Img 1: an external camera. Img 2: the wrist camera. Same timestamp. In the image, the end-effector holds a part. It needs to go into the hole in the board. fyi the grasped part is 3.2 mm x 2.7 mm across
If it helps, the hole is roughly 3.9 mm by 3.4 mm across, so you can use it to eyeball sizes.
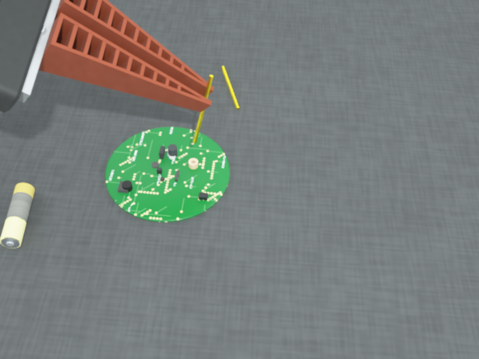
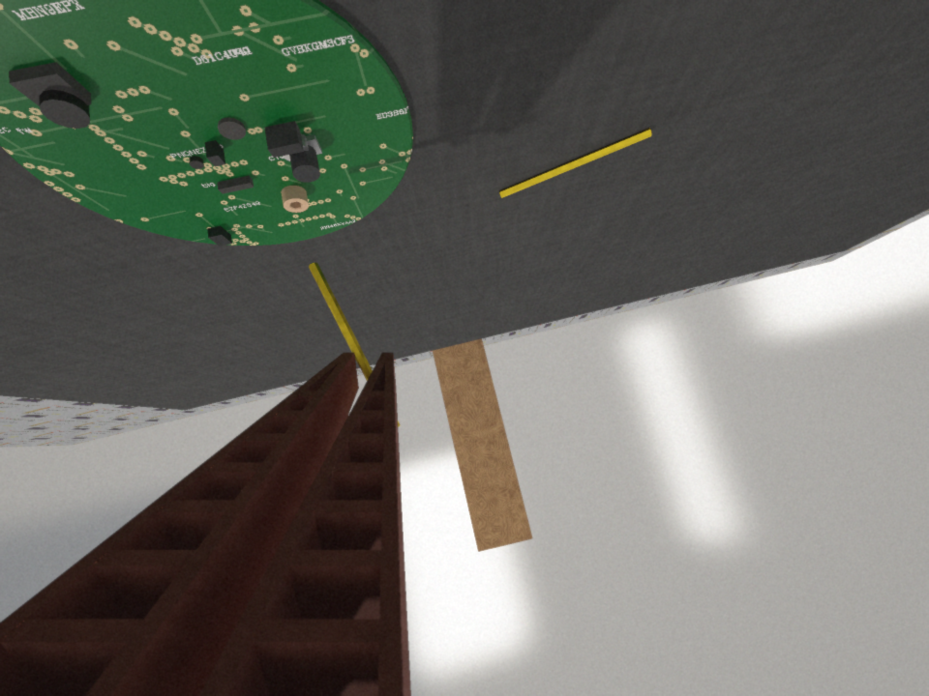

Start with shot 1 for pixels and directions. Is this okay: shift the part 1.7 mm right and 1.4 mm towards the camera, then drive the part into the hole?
No. That move goes the wrong way. Tilt the part's rear end 13° left and 12° towards the camera, pivoting on its leading end. Shift the part 1.7 mm left and 1.4 mm towards the camera. Then push it straight in.
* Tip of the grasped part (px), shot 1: (194, 142)
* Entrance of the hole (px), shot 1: (193, 161)
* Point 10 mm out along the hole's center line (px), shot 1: (192, 153)
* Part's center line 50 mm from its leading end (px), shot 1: (208, 86)
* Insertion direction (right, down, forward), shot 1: [-0.03, 0.64, 0.77]
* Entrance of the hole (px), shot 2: (296, 205)
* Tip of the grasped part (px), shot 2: (312, 264)
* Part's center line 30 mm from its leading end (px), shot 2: (355, 347)
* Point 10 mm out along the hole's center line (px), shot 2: (300, 232)
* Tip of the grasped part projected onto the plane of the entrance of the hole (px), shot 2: (302, 206)
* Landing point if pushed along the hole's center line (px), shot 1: (195, 160)
